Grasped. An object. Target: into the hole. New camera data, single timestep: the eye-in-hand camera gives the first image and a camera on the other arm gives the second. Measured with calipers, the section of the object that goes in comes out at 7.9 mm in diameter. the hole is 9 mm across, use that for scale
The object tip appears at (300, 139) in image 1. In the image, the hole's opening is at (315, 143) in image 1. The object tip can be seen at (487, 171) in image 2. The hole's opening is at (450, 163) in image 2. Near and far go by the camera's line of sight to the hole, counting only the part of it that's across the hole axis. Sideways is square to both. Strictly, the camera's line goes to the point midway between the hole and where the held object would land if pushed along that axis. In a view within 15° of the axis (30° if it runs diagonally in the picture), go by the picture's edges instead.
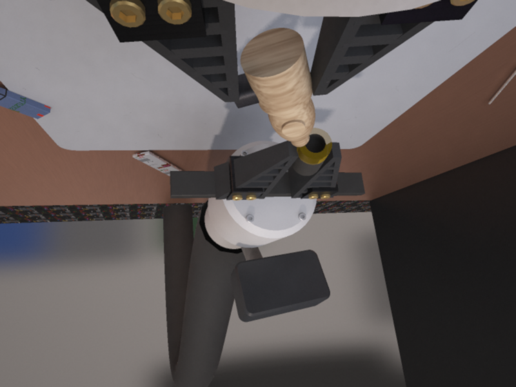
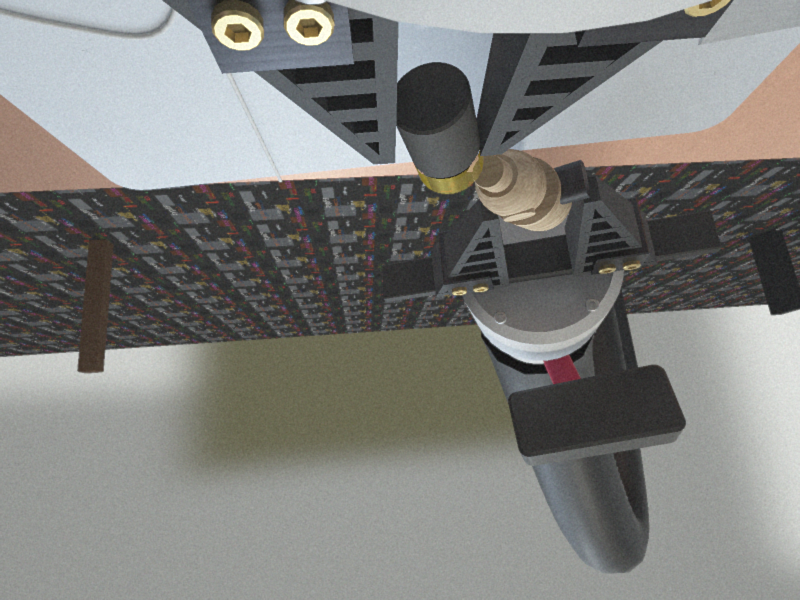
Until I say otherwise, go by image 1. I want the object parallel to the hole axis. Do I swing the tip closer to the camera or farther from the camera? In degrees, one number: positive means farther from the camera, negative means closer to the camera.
2
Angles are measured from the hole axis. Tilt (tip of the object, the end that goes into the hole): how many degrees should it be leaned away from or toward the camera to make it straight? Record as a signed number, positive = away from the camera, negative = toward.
2°
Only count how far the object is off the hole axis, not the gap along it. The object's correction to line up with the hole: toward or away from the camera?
Away
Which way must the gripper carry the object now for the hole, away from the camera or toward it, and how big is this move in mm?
Away from the camera, 4 mm.
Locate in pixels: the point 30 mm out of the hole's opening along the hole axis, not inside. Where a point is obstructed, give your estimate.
(332, 107)
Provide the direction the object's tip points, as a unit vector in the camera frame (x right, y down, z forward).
[0.30, 0.41, 0.86]
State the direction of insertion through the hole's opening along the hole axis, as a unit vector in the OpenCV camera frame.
[-0.02, 0.26, 0.96]
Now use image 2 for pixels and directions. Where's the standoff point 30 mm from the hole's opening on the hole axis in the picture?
(467, 216)
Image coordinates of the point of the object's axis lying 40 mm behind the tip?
(535, 197)
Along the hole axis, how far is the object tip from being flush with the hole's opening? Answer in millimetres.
6 mm
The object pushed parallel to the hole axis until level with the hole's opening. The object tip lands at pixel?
(485, 157)
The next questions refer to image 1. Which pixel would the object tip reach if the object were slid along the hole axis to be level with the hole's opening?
(297, 145)
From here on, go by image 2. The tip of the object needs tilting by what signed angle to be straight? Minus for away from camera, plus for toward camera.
-11°
